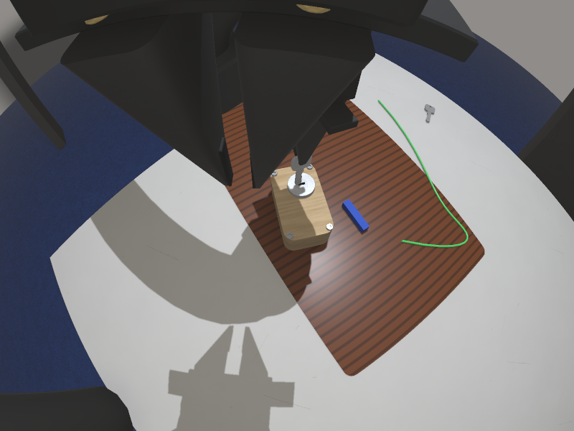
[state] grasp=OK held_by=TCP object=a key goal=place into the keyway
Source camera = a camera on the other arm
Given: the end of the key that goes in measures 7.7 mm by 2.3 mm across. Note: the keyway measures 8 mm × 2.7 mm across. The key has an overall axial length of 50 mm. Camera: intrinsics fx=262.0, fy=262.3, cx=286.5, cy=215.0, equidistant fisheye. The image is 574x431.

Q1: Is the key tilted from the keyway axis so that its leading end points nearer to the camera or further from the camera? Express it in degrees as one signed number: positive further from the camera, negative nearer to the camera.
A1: 2
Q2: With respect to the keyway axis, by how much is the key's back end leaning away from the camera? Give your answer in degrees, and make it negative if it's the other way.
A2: -2
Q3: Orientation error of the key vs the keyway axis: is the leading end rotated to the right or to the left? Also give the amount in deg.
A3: 3 deg left
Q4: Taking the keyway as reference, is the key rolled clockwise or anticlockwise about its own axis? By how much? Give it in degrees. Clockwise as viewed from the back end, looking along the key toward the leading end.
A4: Hard to tell from this view: somewhere between 13 deg clockwise and 26 deg anticlockwise. I'd look again from closer, or from another side.
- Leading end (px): (298, 183)
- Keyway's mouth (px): (301, 183)
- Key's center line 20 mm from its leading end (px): (299, 173)
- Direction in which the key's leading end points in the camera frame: [-0.04, 0.40, 0.91]
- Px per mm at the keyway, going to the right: 0.9
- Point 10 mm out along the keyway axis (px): (301, 178)
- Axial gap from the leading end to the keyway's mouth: 1 mm
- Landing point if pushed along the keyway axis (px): (298, 184)
